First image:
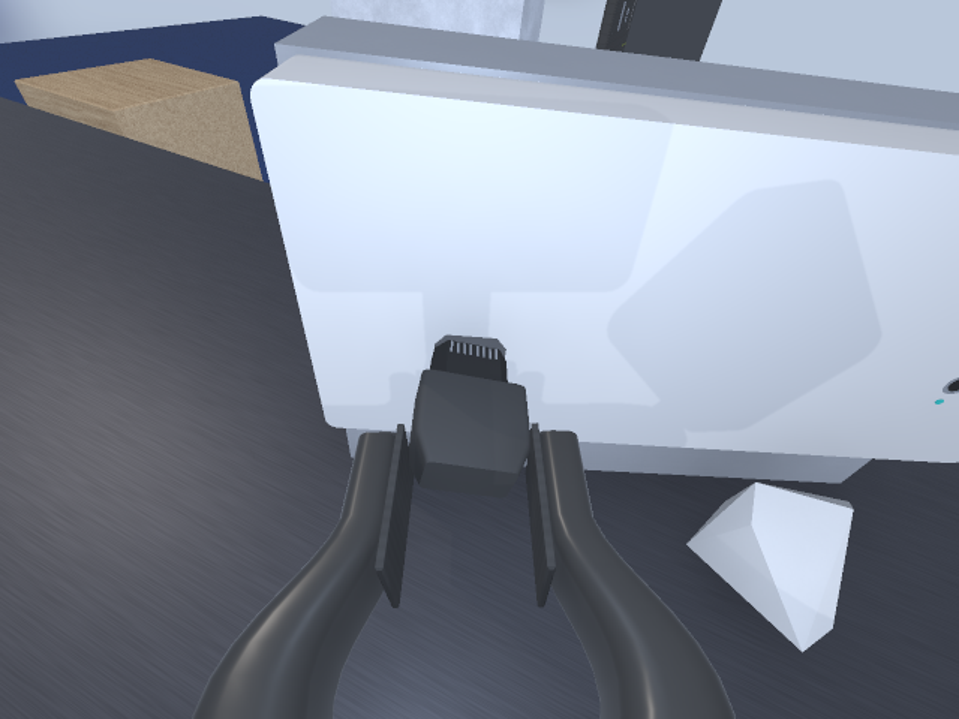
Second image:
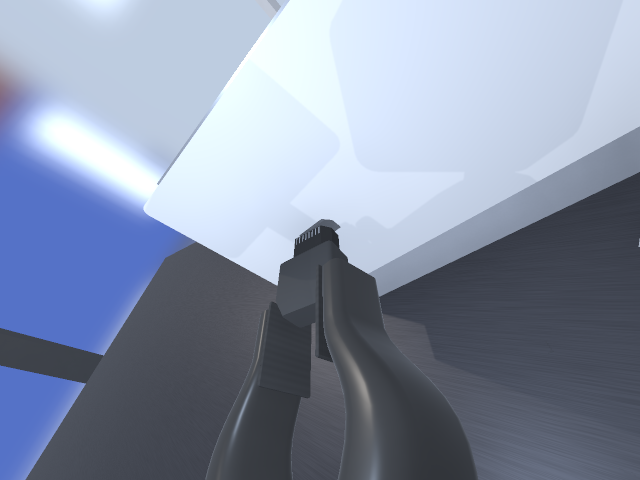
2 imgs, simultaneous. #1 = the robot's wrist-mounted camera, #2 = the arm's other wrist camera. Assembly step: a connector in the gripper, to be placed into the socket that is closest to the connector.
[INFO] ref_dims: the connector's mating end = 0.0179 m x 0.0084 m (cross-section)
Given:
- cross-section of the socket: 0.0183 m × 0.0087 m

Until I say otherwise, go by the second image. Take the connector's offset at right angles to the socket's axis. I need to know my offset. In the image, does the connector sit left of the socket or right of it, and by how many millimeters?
Left of it, 1 mm
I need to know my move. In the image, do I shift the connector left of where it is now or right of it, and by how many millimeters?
Right of it, 1 mm
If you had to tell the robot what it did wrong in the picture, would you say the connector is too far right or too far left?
I'd say it's too far left.
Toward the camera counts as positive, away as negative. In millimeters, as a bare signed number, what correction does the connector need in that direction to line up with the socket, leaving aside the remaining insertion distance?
-1
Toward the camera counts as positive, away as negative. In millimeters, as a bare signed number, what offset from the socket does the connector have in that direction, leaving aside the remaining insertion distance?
1
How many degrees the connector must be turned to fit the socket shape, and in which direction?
9° counterclockwise
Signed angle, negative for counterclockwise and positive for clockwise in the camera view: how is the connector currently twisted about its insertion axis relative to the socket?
9°
